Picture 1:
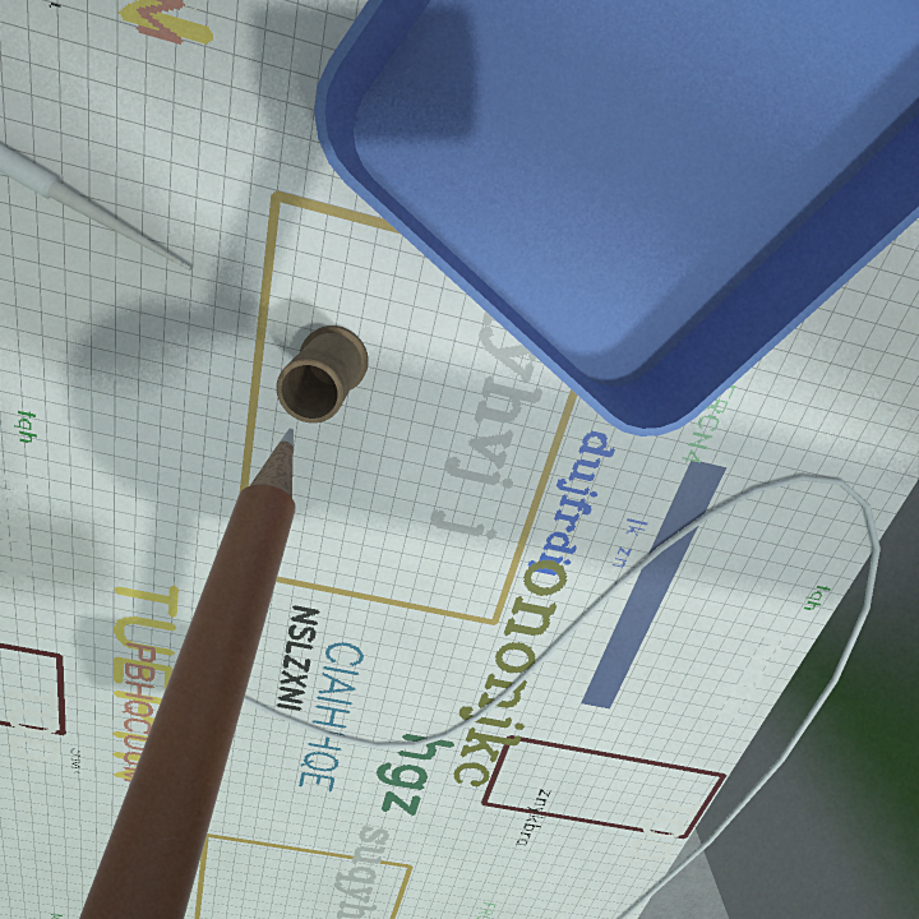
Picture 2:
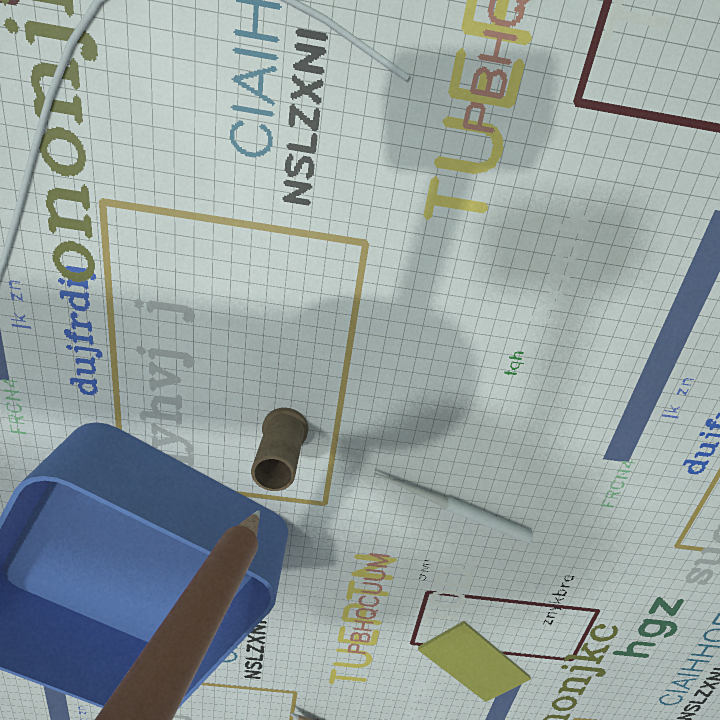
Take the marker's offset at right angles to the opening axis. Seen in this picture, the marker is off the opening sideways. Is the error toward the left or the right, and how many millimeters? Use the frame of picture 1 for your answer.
Toward the right, 1 mm
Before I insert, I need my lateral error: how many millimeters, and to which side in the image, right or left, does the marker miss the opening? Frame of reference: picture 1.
1 mm, right
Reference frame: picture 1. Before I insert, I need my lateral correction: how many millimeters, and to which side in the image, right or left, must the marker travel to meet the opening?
1 mm, left
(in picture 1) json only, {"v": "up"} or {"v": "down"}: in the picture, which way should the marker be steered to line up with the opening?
{"v": "up"}
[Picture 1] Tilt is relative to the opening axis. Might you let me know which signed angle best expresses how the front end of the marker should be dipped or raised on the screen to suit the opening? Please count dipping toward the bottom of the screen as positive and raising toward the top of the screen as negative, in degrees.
+19°
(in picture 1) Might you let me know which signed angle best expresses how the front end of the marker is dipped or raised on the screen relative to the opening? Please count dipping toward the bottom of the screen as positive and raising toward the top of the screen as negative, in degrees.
-19°
